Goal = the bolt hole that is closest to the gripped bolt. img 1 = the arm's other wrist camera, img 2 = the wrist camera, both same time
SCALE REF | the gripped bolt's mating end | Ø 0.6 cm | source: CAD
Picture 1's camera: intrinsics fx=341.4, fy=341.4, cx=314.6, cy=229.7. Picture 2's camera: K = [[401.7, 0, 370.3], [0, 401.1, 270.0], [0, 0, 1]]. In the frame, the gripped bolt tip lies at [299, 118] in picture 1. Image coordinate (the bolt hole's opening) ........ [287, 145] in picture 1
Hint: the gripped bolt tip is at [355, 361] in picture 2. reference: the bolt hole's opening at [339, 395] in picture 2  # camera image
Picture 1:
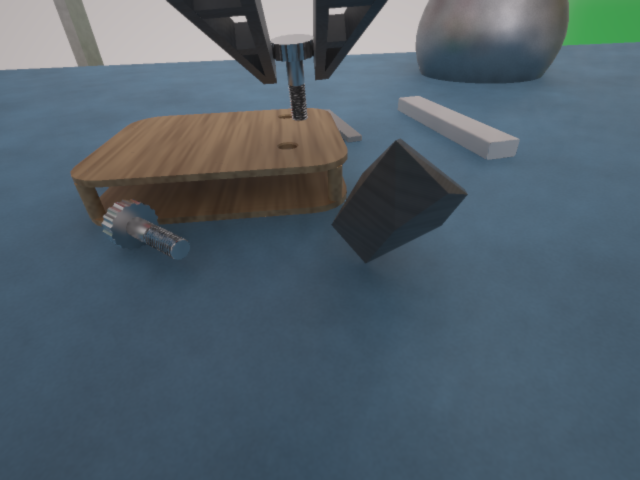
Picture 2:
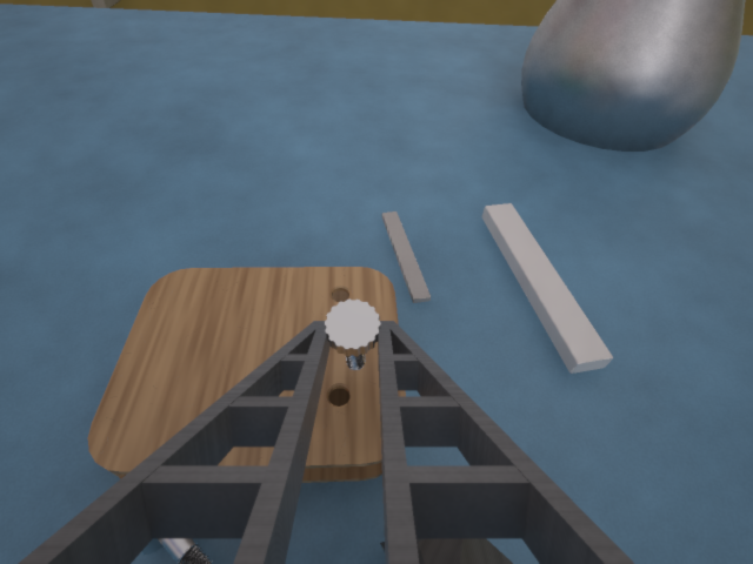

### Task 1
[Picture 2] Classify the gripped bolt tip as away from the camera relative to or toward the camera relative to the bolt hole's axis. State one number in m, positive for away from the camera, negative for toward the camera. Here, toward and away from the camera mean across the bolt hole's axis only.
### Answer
+0.007
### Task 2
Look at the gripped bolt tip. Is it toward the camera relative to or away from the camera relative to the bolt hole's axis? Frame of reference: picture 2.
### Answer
Away
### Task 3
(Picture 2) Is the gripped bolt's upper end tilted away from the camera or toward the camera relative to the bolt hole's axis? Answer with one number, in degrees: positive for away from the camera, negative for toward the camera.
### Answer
-7
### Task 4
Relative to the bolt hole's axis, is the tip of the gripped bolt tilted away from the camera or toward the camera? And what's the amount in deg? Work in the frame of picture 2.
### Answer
Away, 7°
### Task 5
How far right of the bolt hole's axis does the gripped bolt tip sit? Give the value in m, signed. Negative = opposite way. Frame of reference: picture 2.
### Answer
+0.005
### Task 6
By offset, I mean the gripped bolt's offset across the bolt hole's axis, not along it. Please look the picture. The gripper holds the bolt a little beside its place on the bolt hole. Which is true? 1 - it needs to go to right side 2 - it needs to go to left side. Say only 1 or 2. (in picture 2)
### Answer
2
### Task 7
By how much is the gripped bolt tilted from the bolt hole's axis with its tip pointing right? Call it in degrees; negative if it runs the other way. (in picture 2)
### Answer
+2
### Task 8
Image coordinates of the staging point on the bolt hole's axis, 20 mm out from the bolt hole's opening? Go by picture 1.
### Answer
[282, 87]
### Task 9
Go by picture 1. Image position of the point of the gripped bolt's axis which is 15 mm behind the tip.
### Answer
[295, 75]
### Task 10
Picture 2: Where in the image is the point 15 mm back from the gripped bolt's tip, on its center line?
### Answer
[354, 341]
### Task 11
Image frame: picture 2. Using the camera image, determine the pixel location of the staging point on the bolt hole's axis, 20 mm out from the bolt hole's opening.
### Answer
[337, 363]
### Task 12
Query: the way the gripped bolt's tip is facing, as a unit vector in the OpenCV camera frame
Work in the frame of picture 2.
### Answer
[0.00, 0.56, 0.83]
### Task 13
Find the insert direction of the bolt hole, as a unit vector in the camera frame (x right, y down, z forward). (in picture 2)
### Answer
[-0.03, 0.67, 0.75]
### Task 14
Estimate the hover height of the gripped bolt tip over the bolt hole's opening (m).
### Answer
0.008 m
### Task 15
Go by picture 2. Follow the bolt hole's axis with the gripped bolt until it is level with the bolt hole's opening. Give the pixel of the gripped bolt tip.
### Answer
[355, 373]
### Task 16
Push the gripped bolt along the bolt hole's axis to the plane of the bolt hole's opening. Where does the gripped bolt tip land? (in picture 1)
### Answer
[301, 138]
